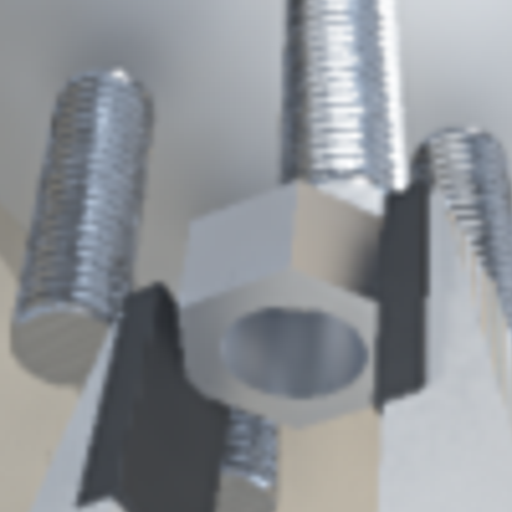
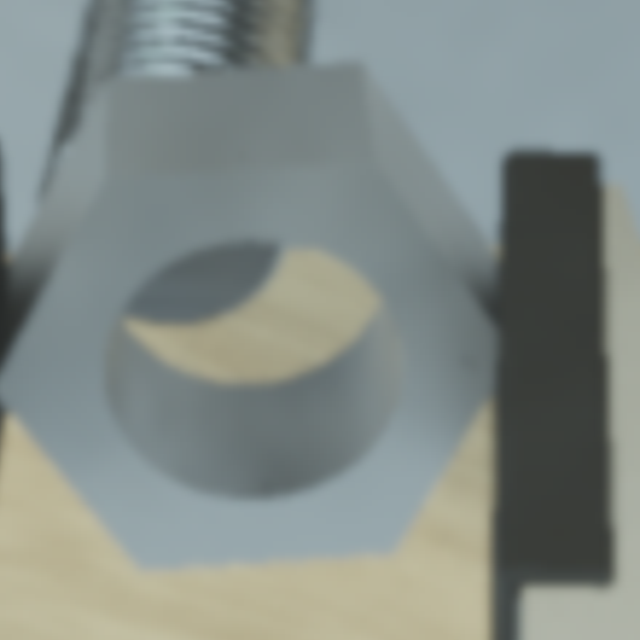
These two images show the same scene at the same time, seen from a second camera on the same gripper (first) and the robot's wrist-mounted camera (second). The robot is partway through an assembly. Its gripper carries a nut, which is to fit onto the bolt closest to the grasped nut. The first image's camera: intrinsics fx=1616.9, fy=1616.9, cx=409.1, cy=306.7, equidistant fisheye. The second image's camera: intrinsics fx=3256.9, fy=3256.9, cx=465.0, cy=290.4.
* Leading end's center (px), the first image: (301, 265)
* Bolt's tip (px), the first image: (341, 227)
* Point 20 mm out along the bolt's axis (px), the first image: (343, 346)
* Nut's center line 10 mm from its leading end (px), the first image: (296, 329)
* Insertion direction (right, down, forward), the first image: [-0.04, -0.70, 0.71]
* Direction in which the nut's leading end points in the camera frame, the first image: [0.02, -0.76, 0.65]
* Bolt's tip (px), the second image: (164, 223)
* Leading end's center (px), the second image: (248, 260)
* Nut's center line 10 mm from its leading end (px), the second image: (252, 341)
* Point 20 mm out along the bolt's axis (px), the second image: (133, 403)
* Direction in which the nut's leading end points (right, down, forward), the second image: [-0.08, -0.48, 0.88]
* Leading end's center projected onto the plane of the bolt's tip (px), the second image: (252, 226)
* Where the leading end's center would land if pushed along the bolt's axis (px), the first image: (302, 242)
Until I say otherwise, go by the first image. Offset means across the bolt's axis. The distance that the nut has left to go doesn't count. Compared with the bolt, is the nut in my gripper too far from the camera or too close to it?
It's too far from the camera.
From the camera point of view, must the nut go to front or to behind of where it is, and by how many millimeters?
To front, 2 mm
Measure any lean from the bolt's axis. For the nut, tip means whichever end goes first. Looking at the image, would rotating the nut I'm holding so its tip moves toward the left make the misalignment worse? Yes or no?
No
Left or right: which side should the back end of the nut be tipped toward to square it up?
Right
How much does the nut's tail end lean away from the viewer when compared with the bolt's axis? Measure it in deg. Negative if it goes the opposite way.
5
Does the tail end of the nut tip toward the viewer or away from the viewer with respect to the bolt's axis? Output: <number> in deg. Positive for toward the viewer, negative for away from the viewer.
-5
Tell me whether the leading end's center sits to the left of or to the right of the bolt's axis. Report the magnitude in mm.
5 mm left
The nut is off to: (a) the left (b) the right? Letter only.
a
